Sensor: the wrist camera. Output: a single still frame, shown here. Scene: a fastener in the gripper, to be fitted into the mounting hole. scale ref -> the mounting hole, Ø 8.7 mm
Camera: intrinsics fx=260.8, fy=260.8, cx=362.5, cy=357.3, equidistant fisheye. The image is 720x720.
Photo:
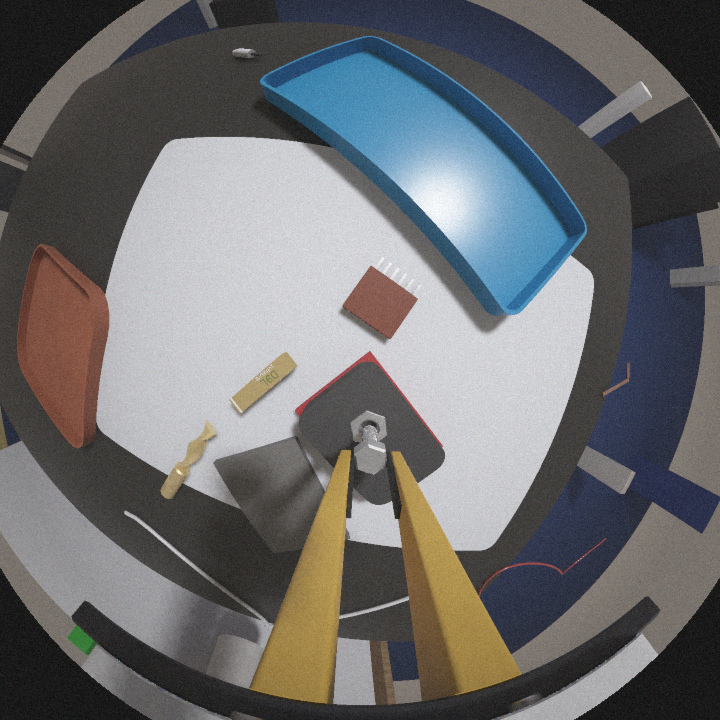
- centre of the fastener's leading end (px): [369, 432]
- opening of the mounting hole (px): [369, 429]
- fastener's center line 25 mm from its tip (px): [370, 457]
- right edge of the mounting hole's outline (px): [377, 427]
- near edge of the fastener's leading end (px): [367, 425]
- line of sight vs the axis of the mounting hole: 23°
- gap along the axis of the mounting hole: 2 mm
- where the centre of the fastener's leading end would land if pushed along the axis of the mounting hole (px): [369, 431]
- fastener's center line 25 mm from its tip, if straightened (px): [374, 456]
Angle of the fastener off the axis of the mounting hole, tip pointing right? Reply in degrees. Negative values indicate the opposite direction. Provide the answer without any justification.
3
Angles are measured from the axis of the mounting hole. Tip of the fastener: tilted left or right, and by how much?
Right by 3°
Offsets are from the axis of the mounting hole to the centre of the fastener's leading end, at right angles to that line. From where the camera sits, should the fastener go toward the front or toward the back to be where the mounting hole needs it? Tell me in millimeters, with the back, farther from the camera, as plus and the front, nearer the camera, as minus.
-1 mm
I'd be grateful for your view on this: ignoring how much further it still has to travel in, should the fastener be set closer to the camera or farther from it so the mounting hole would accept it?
closer
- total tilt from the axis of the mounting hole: 3°
